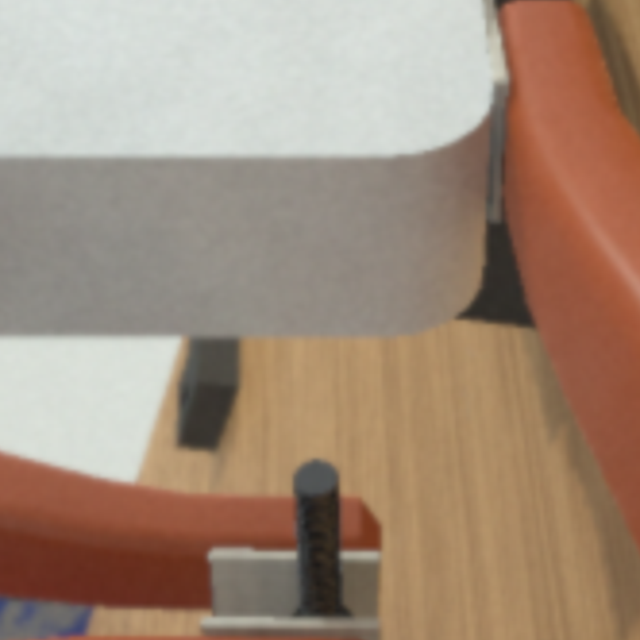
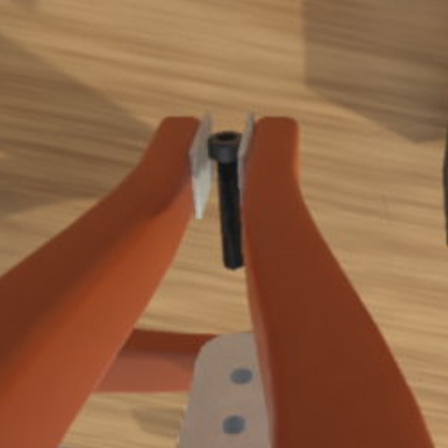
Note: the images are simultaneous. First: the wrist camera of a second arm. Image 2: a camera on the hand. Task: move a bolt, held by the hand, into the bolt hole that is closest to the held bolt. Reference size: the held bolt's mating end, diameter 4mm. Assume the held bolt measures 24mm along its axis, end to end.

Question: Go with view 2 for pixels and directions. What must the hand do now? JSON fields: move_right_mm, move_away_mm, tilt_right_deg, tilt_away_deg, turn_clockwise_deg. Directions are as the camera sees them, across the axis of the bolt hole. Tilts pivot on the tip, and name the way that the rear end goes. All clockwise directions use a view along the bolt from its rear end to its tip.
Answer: {"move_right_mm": 0.0, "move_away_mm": 0.0, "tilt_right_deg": 0, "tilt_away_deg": 0, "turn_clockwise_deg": 0}
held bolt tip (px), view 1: (316, 476)
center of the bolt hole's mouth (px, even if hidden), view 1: (308, 250)
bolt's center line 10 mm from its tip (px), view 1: (319, 552)
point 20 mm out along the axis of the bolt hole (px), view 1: (314, 434)
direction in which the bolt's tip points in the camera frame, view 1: [0.00, -0.82, -0.57]
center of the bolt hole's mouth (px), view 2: (241, 376)
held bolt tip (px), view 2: (234, 264)
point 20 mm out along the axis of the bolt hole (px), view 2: (235, 288)
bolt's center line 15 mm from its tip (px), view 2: (229, 186)
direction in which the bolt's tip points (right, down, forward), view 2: [0.00, 0.90, 0.43]
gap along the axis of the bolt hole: 25.1 mm
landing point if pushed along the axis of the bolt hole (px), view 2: (241, 376)
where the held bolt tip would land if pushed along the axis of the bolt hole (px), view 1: (308, 250)
